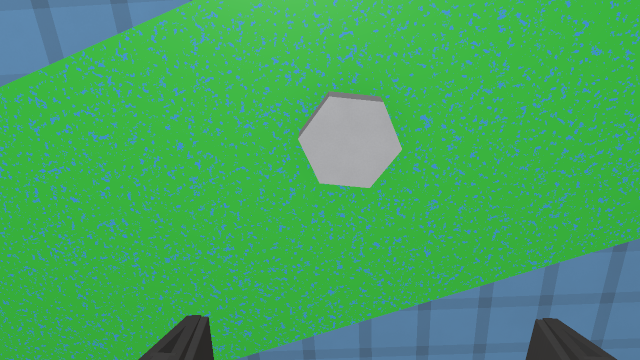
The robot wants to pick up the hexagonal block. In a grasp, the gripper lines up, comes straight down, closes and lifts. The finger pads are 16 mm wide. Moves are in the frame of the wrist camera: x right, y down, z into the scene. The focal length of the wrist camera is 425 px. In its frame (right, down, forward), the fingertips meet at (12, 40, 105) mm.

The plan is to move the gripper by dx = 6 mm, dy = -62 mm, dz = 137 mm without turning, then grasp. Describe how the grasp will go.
It's held firmly, and lifts cleanly.

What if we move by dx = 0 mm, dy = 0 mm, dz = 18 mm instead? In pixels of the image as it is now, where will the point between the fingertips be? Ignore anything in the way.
(362, 317)

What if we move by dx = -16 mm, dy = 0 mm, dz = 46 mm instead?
(309, 292)

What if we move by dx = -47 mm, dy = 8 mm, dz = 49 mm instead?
(223, 311)
